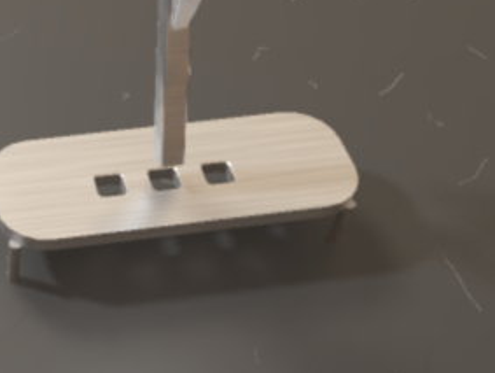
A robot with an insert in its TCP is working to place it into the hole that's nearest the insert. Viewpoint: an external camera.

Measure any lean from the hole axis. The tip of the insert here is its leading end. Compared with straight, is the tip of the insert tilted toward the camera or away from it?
The tip is tilted 19° toward the camera.

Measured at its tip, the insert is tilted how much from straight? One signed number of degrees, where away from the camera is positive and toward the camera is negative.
-19°

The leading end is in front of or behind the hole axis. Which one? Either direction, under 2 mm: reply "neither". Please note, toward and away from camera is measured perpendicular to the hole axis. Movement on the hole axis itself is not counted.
neither

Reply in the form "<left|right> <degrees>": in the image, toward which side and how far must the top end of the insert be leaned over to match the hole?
right 10

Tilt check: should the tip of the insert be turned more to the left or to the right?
left
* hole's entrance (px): (164, 178)
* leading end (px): (168, 160)
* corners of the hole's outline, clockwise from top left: (146, 169), (174, 166), (182, 187), (154, 190)
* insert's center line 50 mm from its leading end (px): (174, 34)
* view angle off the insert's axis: 66°
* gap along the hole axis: 10 mm
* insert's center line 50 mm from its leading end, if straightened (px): (193, 59)
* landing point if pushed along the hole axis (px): (164, 178)
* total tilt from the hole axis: 22°
